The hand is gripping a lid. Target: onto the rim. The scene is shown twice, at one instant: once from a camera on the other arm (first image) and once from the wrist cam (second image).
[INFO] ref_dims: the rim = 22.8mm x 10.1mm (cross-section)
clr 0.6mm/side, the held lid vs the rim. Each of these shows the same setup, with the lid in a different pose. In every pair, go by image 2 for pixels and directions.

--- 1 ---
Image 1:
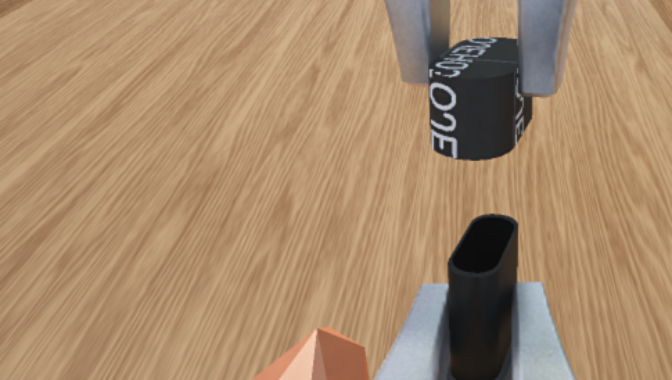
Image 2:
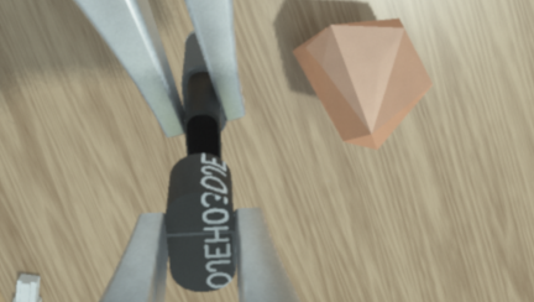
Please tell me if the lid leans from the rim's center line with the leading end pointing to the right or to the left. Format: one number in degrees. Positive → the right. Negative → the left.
0
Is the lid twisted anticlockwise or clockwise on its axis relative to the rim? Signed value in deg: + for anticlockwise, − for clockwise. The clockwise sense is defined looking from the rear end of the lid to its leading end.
0
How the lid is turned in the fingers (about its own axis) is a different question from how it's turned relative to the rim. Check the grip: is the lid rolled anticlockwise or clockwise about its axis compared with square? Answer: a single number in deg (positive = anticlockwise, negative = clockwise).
0
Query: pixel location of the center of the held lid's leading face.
(202, 201)
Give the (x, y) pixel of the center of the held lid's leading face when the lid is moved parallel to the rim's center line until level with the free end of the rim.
(203, 145)

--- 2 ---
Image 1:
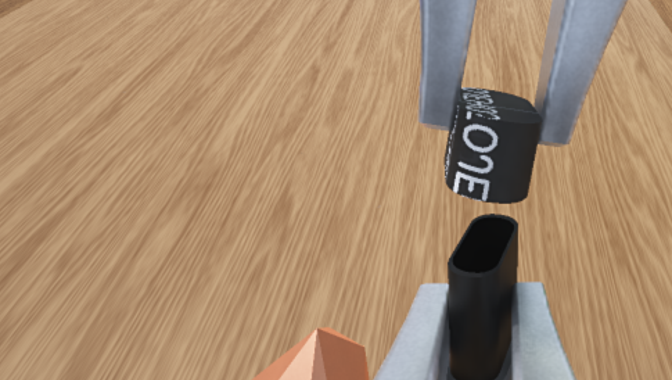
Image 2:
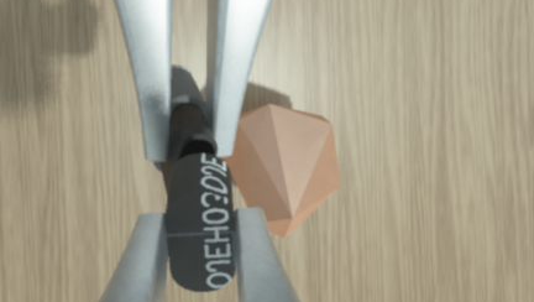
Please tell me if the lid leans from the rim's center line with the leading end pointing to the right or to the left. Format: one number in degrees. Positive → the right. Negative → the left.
12
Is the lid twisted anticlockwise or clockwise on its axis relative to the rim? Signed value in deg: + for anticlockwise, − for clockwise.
20
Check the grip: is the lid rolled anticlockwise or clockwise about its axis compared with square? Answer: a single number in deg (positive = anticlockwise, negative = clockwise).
0
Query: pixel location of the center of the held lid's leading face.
(202, 201)
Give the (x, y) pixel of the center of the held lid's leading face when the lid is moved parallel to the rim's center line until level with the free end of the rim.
(193, 172)

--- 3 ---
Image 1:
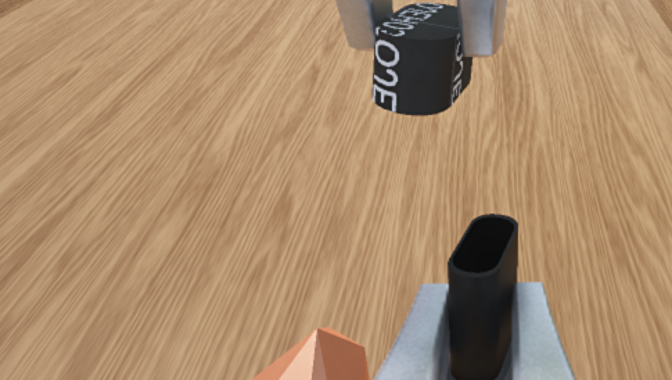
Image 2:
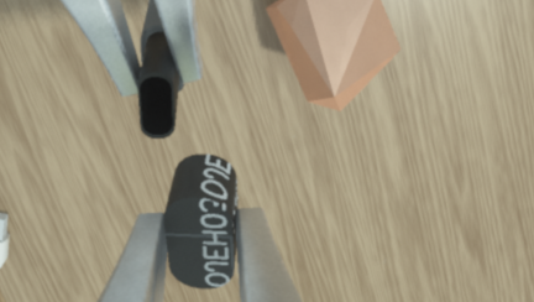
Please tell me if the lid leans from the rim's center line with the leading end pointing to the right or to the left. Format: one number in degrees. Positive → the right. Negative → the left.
6
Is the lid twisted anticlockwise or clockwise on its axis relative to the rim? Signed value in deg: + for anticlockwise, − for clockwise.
3
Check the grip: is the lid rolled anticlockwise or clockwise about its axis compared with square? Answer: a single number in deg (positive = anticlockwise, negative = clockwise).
0
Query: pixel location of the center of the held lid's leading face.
(207, 198)
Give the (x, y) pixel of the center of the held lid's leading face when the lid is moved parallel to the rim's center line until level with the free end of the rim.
(207, 126)

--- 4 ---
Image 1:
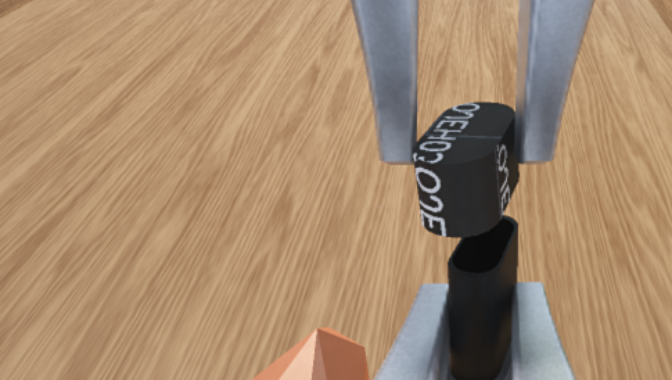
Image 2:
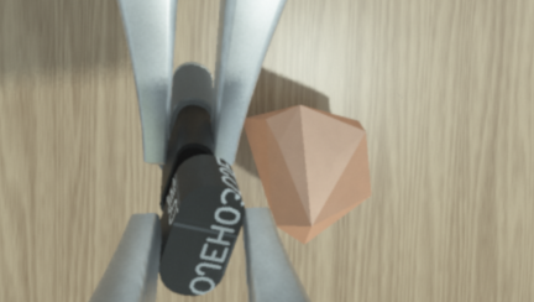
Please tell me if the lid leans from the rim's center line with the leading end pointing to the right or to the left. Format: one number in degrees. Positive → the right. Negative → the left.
-4
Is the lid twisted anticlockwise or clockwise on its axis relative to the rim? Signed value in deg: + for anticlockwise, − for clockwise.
0
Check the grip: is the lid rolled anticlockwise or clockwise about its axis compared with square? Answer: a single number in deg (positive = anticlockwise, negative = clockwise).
-21
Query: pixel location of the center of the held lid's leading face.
(196, 205)
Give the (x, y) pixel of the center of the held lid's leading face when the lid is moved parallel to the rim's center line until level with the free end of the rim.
(195, 184)

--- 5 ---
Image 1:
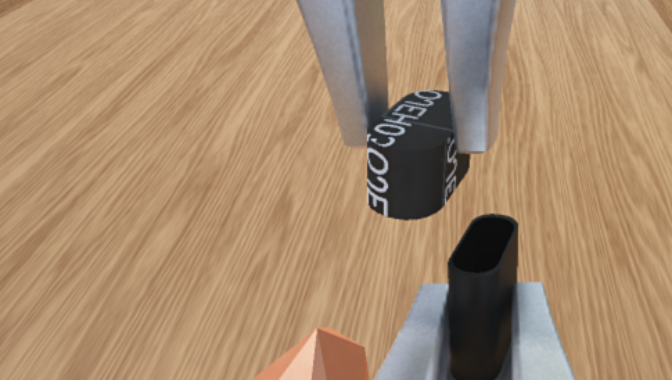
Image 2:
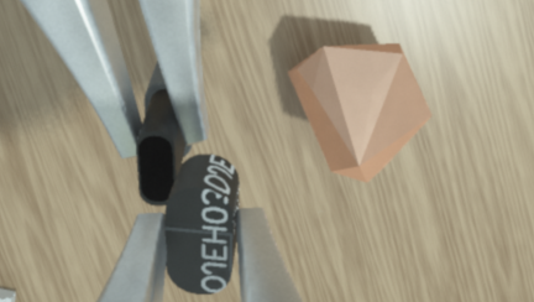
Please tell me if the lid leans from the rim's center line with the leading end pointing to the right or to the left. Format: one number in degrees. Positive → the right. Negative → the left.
6
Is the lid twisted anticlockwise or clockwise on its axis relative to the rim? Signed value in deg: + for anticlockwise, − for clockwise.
-1
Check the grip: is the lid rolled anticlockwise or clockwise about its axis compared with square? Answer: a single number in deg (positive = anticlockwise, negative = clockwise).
-3
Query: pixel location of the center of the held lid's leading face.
(208, 203)
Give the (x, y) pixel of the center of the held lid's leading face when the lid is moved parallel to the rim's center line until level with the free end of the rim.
(210, 179)

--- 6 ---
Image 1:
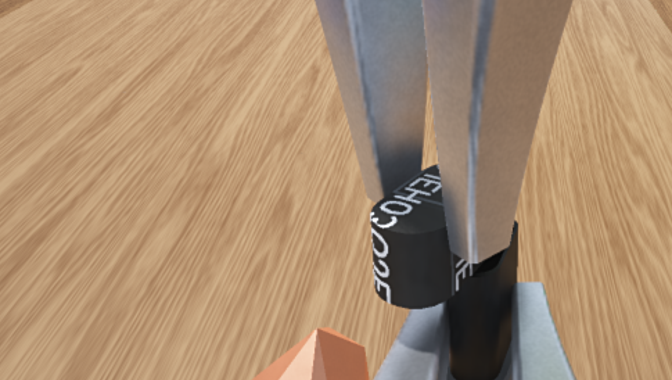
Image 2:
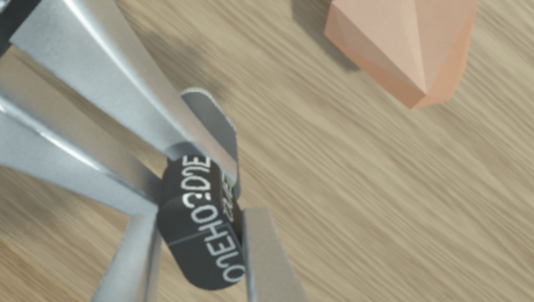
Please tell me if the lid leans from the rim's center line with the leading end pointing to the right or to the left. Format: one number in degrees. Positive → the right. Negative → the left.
0
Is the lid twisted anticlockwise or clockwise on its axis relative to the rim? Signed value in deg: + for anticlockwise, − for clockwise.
-12
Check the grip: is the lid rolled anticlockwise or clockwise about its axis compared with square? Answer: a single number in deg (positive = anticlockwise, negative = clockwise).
20
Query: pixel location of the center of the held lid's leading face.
(203, 201)
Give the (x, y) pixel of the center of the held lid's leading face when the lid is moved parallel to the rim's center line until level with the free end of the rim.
(203, 200)
